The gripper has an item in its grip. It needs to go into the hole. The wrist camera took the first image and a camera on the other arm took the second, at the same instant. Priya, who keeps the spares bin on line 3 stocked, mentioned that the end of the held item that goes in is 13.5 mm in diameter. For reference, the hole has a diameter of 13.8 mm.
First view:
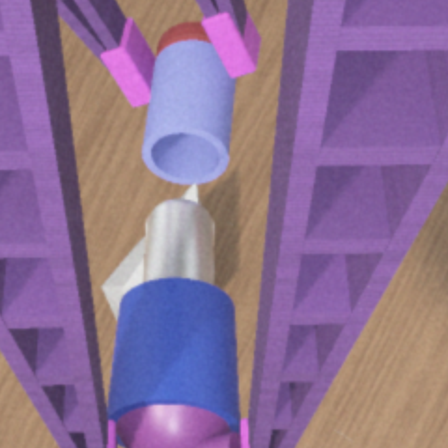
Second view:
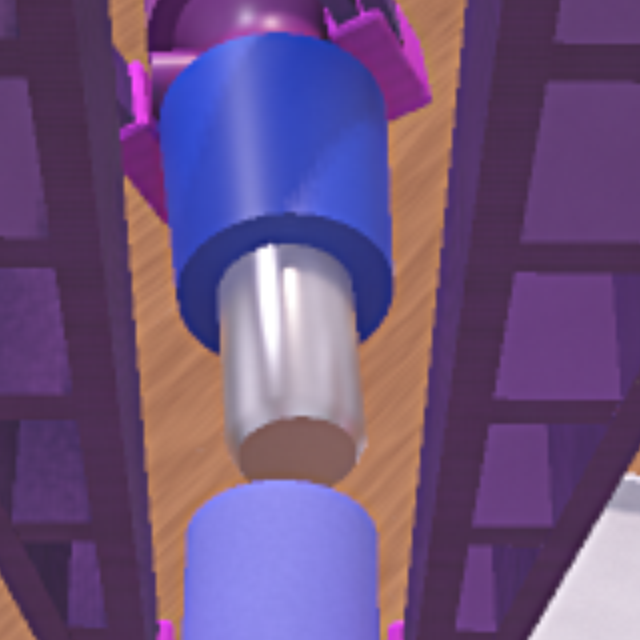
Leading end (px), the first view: [180, 216]
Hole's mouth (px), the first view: [185, 156]
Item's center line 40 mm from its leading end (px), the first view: [174, 397]
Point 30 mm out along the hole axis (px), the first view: [170, 282]
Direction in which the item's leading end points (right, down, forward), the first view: [0.03, -0.90, 0.44]
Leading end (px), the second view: [297, 457]
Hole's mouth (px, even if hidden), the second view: [281, 540]
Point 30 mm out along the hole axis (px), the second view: [284, 294]
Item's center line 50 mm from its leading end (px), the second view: [271, 103]
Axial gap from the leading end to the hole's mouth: 12 mm
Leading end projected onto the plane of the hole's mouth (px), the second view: [296, 561]
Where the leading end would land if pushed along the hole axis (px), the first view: [186, 167]
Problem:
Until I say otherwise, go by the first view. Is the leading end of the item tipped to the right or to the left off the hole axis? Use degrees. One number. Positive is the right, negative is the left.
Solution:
-4
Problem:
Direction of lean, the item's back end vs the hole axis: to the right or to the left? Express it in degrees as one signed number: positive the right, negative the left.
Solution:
4
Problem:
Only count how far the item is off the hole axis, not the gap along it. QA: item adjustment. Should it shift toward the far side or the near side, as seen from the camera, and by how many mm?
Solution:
Near side, 3 mm
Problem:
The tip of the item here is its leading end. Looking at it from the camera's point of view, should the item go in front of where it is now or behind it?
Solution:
front
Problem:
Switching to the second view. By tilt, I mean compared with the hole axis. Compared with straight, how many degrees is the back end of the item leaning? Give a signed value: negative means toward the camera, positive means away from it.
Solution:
+2°
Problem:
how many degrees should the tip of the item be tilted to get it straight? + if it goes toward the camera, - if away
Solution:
-2°
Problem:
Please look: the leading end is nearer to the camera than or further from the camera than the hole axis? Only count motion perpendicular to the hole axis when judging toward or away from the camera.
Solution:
Further
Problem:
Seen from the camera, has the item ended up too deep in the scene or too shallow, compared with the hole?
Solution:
Too deep
